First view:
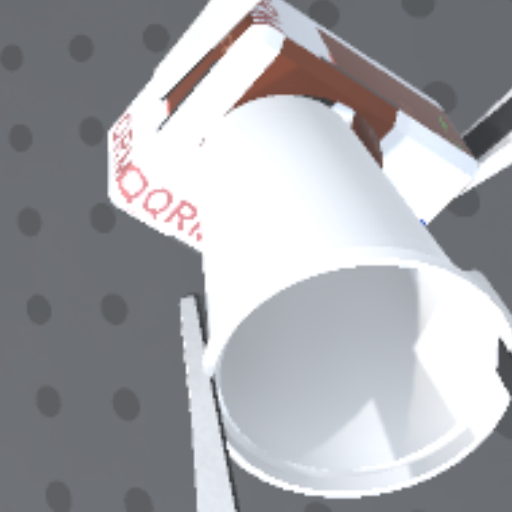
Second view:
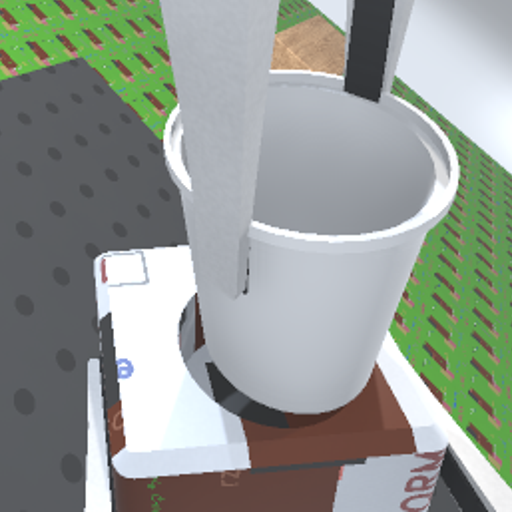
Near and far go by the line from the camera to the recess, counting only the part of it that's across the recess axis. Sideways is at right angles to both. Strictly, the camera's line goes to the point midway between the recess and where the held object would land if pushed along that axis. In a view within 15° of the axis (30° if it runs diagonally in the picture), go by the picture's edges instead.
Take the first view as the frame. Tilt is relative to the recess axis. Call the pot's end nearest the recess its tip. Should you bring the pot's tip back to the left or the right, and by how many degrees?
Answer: The right, 2°

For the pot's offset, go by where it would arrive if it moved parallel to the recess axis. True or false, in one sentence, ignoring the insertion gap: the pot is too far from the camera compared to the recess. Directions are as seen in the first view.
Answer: False, it is not too far from the camera.

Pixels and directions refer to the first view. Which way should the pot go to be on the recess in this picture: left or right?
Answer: right

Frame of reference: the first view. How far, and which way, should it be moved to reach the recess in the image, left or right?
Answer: 2.8 mm right

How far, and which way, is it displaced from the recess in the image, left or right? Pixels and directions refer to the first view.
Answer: 2.8 mm left
